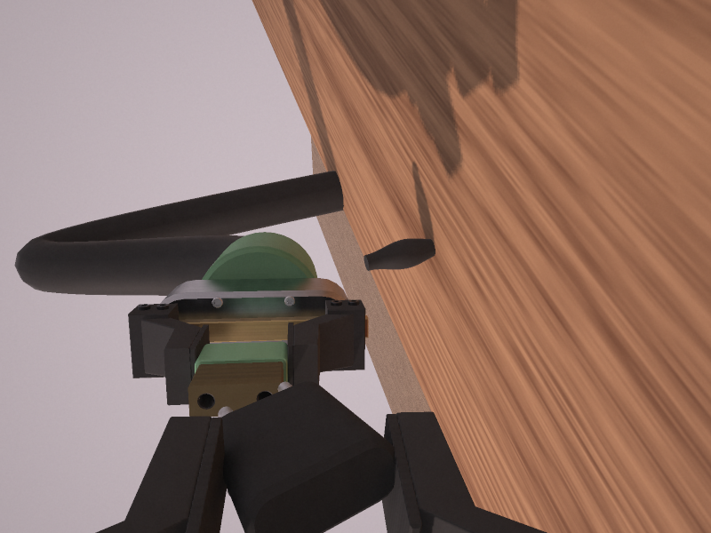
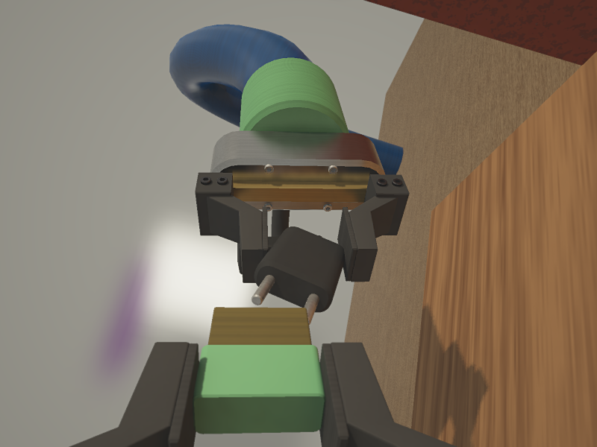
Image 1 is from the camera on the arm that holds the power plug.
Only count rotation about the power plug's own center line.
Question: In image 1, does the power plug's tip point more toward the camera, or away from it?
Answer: away

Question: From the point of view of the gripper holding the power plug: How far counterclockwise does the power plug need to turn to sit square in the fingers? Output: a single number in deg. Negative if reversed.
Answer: -17
